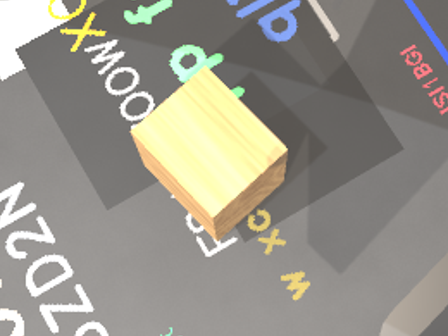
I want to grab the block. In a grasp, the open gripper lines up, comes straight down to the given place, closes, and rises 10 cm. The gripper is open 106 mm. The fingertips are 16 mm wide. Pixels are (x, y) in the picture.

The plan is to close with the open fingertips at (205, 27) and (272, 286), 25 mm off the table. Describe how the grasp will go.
It's held firmly, and lifts cleanly.
